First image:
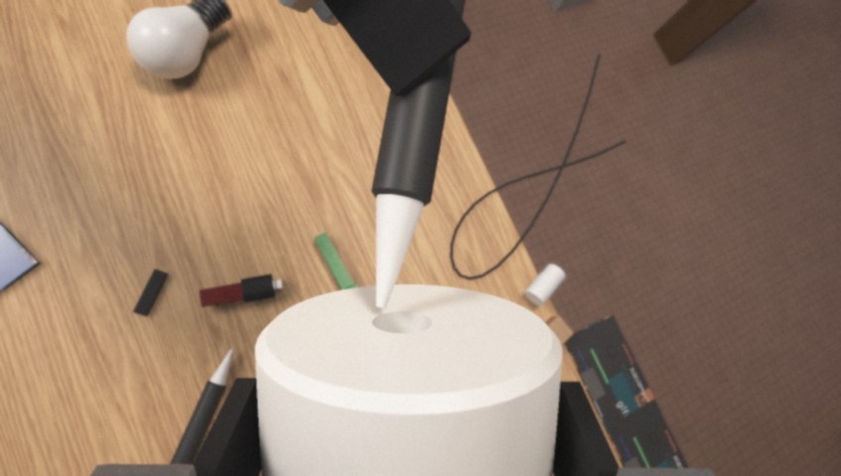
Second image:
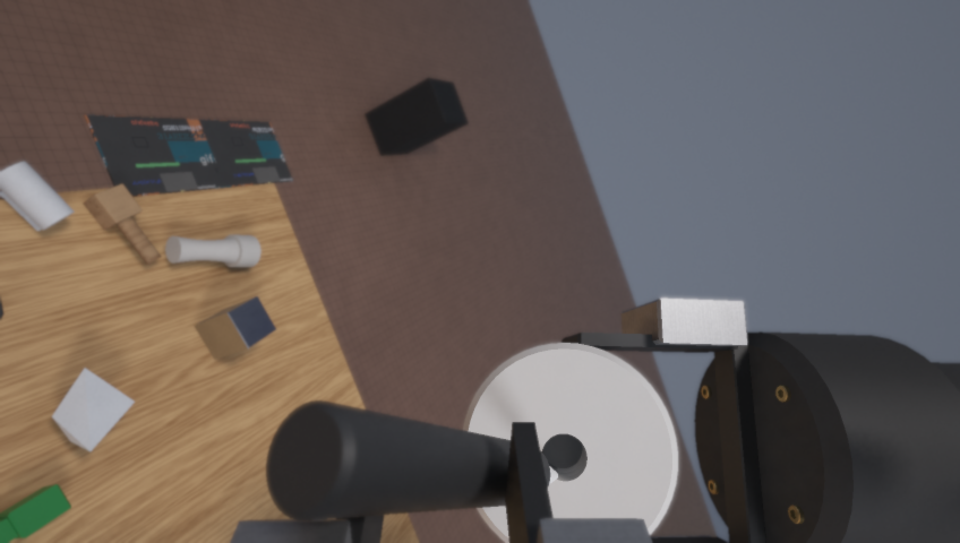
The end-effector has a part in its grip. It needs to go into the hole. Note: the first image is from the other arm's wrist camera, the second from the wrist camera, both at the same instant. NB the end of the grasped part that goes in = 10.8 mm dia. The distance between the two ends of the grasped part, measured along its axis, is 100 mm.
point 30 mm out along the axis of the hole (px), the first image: (404, 180)
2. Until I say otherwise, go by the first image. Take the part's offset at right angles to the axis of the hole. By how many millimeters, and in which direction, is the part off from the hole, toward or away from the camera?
3.1 mm away from the camera
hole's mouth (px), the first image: (402, 321)
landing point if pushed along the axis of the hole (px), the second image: (554, 474)
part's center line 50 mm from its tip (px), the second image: (479, 470)
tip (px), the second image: (554, 475)
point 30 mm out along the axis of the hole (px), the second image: (567, 474)
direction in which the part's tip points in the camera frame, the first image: [-0.17, 0.98, -0.13]
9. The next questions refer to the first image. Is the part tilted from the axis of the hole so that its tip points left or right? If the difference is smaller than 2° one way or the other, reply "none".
left
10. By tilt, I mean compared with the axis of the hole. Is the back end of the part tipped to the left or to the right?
right
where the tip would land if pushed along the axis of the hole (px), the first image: (381, 316)
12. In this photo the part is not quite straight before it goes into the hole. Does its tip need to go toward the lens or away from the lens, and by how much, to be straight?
Away from the lens, 17°
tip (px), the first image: (381, 307)
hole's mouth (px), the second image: (564, 457)
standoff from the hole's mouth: 2.2 mm
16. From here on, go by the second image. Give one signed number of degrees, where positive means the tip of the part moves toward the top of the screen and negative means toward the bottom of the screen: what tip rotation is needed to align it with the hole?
9
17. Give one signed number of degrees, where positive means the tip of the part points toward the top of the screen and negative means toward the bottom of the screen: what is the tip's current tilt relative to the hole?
-9
